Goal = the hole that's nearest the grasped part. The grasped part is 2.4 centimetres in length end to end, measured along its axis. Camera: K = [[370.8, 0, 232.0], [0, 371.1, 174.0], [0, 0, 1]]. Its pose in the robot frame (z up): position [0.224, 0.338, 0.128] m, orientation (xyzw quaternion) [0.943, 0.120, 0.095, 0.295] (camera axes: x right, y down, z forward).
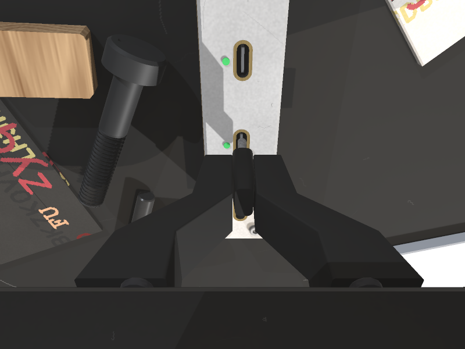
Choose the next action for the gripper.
It's lined up and straight, so slide it straight in.
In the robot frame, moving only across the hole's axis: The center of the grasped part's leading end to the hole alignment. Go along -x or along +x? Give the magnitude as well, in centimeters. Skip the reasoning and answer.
+x, 0.01 cm
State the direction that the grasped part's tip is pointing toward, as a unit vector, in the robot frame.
[0.10, 0.03, -0.99]
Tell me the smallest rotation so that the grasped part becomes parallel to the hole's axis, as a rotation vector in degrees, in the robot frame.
[0, 0, 0]
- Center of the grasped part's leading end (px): x=241, y=149
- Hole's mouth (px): x=241, y=145
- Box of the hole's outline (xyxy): [236, 132, 246, 157]
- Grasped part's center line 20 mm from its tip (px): x=243, y=191
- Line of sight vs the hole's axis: 31°
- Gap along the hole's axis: 0.33 cm
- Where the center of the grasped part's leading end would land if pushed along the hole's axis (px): x=241, y=144
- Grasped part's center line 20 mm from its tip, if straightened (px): x=243, y=191
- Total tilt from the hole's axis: 0°
